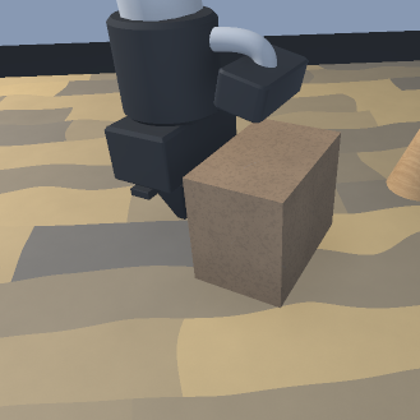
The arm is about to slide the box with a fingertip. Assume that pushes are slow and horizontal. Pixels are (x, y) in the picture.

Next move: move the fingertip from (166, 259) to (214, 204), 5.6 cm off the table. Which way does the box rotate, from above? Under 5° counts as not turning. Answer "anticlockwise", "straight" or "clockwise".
clockwise
